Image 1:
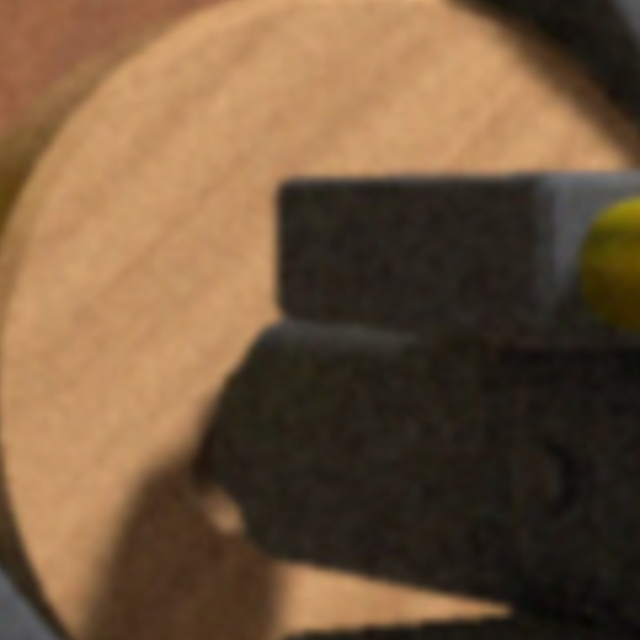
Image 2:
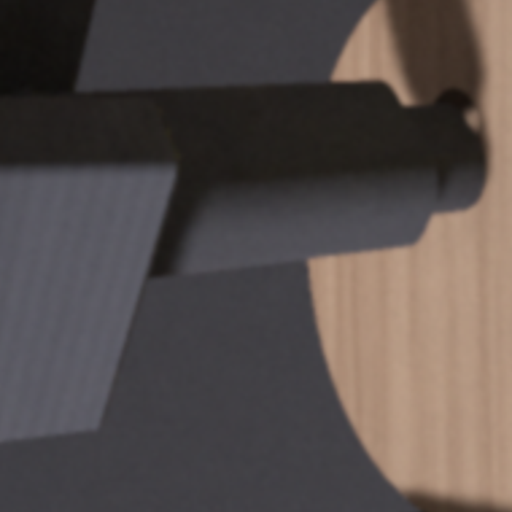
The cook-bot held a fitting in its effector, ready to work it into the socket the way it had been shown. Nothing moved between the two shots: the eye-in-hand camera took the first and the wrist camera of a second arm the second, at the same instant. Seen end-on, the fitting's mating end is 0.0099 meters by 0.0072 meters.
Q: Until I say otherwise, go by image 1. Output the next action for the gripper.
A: Tilt the fitting's rear end 4° towards the camera, pivoting on its tip. Roll it 46° clockwise, as seen from its rear end. Shift the fitting 1 mm down in the image and 1 mm away from the camera. Then push it straight in.
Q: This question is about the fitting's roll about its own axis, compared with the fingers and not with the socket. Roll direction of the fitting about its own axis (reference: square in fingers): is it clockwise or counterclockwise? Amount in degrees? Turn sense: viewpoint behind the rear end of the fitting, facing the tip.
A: 2° clockwise
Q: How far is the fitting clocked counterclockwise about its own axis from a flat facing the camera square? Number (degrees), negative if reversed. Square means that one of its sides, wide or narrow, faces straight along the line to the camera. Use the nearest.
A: 6
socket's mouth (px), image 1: [271, 455]
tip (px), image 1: [267, 433]
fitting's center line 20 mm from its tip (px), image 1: [434, 451]
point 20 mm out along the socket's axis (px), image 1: [415, 477]
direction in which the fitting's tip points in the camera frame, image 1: [-0.47, 0.01, 0.88]
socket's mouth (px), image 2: [452, 149]
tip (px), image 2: [457, 156]
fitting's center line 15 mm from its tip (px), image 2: [295, 169]
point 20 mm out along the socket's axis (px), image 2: [238, 153]
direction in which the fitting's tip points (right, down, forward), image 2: [0.85, -0.05, 0.52]
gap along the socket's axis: 0 mm
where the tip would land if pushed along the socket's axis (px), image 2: [461, 156]
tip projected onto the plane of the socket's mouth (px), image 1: [264, 433]
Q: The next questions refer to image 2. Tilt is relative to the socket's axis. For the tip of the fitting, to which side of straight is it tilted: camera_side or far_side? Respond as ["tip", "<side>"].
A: ["tip", "camera_side"]
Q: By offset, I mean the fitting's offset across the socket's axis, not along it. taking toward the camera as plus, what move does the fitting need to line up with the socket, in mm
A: -1 mm
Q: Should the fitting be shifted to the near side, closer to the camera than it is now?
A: No
